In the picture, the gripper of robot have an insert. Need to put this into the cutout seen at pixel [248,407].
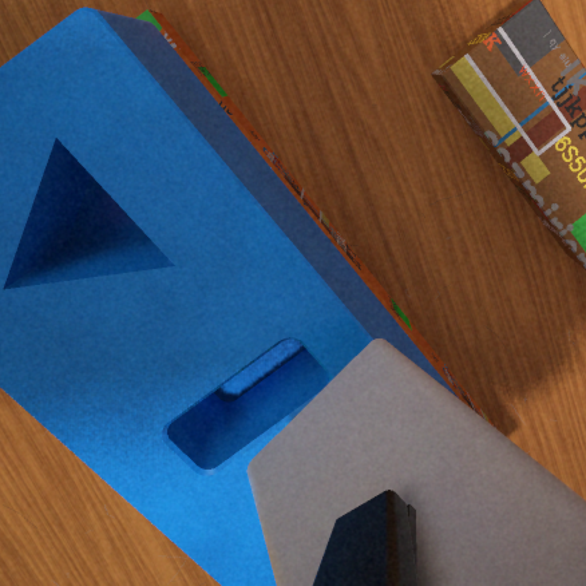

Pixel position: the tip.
[336, 421]

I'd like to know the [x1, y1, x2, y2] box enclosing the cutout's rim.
[159, 335, 334, 477]

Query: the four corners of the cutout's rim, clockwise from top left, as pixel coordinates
[159, 433], [292, 335], [334, 383], [205, 477]

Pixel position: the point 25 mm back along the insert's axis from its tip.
[373, 478]

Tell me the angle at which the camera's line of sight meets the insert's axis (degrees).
29.4

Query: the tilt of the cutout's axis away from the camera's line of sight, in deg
34.3

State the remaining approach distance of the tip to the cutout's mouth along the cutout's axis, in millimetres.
18 mm

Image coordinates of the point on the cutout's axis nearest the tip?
[237, 454]

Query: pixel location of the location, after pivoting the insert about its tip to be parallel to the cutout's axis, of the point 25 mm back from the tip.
[337, 505]

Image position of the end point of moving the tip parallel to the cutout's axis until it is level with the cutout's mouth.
[335, 379]

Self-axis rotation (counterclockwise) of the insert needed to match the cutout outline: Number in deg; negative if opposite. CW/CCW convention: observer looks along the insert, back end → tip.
-0.7

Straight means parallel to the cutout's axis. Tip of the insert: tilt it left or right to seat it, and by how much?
Right by 14.3°

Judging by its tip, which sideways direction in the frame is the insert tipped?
Left

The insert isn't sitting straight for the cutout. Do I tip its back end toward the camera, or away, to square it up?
Away

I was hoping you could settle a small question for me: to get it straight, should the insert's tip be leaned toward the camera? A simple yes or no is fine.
Yes

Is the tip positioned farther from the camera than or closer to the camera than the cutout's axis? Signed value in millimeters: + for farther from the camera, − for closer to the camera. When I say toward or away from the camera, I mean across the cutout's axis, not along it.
-9

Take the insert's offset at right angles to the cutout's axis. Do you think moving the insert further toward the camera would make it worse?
Yes

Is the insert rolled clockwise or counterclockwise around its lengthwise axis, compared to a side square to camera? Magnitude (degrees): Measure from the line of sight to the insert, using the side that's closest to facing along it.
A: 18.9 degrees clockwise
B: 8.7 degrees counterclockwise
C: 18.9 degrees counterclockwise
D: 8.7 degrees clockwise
B
